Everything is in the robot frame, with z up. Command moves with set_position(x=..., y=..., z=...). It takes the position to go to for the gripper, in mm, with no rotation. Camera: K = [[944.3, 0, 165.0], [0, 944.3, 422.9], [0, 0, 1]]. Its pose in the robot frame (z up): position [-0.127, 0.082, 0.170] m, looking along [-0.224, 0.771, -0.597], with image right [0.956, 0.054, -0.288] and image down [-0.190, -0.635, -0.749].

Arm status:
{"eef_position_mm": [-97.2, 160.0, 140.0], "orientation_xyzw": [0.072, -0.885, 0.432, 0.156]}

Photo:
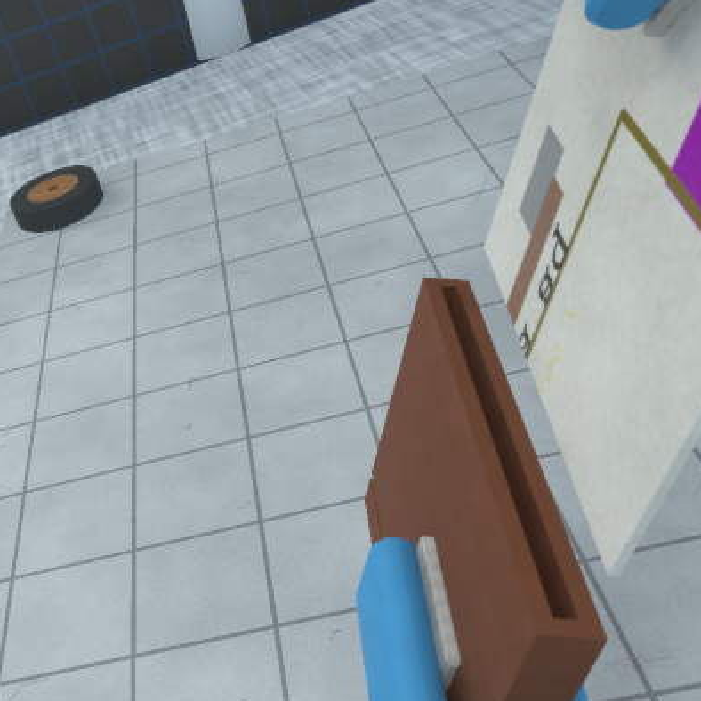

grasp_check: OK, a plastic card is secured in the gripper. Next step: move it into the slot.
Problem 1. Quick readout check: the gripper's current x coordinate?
-97.2 mm

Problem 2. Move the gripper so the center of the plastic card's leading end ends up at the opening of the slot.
set_position(x=-101.8, y=160.2, z=135.5)

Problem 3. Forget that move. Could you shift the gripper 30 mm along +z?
set_position(x=-97.2, y=160.0, z=170.0)
